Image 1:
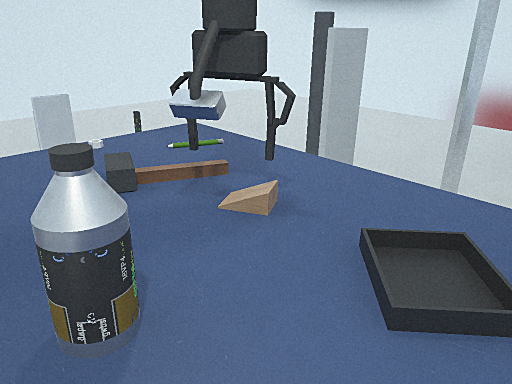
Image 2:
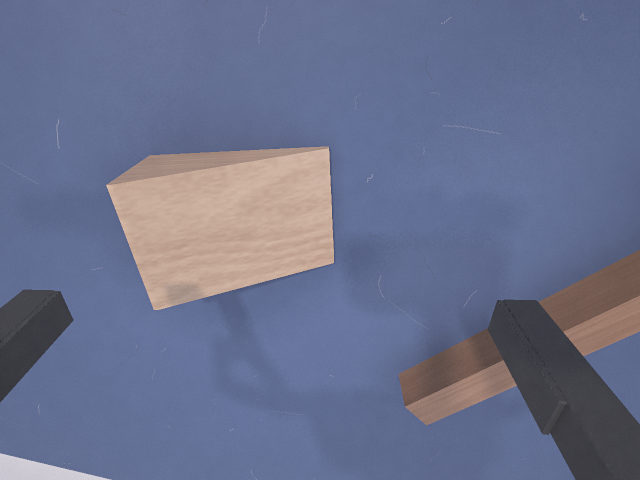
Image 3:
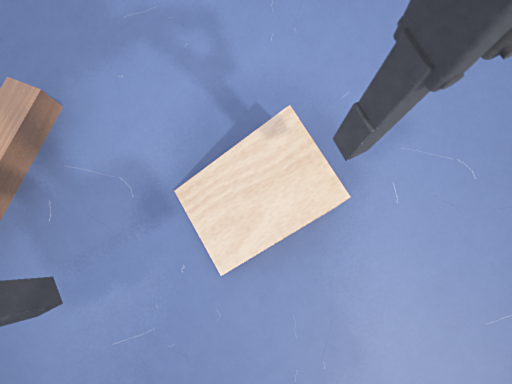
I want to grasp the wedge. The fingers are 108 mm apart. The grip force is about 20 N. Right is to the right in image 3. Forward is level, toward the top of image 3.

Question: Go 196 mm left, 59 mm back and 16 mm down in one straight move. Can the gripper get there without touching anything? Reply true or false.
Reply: true
